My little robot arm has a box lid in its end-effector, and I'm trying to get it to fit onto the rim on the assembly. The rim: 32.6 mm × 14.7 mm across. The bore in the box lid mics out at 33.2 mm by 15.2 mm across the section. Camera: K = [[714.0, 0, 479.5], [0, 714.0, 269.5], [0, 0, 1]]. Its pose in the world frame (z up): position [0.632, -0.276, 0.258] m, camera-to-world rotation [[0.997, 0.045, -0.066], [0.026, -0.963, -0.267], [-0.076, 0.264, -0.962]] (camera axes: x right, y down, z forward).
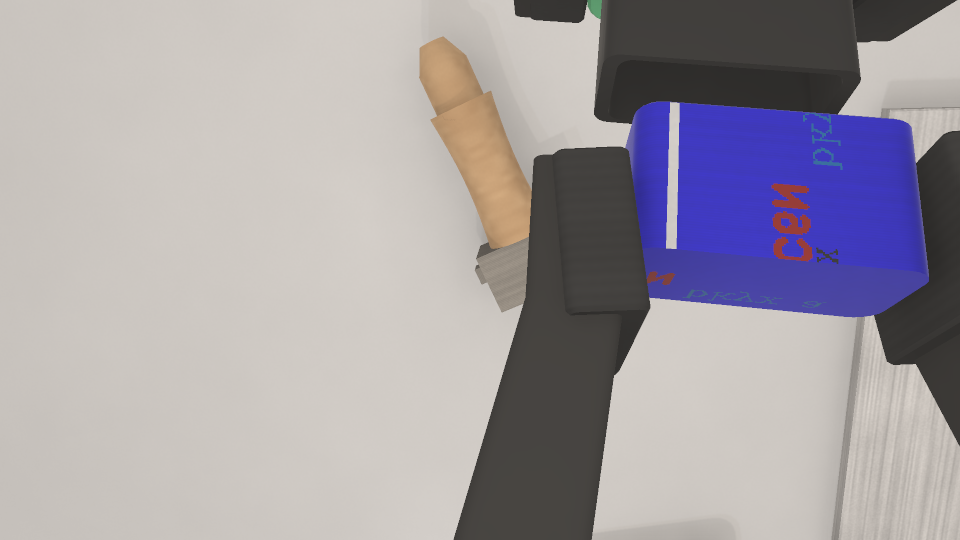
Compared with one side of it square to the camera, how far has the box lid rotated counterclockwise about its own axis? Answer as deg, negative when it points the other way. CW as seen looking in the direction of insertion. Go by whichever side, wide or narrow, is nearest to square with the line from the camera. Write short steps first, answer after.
Across its leading end, its midline runs from (628, 134) to (889, 155)
Square to the camera, that would run from (628, 154) to (902, 132)
So it's rolled about 18° clockwise
Answer: -18
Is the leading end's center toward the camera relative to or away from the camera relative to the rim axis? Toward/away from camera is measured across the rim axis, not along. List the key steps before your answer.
Leading end at (756, 144), rim at (718, 98)
Gap along the axis ≈ 4.1 mm
Pushed straight on, it lands at (755, 120)
Its miss has a component of 25.1 px away from the camera
Scale that way ≈ 4.35 px/mm
Offset = 25.1 / 4.35 = 5.8 mm
Answer: away
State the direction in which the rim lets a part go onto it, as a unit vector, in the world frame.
[0.05, 0.78, -0.63]
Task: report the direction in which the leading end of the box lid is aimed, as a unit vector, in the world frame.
[0.05, 0.80, -0.60]
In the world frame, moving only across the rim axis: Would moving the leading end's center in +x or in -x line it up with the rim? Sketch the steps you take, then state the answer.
Move right ≈ -4.8 mm, along [0.96, 0.14, 0.25]
Move away from the camera ≈ -5.8 mm, along [0.28, -0.61, -0.74]
x: -4.8 × 0.96 + -5.8 × 0.28 = -6.2 mm
Answer: -x
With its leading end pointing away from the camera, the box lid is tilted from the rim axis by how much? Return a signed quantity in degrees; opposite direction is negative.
-2
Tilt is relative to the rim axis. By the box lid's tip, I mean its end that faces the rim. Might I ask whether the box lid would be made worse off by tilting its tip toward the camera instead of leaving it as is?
Yes
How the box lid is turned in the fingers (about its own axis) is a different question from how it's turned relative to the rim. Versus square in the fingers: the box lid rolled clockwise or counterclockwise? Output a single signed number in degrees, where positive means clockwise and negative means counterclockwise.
0
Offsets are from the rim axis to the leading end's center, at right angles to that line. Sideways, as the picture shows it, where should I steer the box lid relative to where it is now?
Further left
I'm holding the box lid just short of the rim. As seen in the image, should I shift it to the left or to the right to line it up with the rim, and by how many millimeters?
To the left, 4.8 mm
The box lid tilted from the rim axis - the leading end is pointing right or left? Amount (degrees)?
1° right
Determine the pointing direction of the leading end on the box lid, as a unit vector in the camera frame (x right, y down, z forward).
[0.12, -0.93, 0.36]
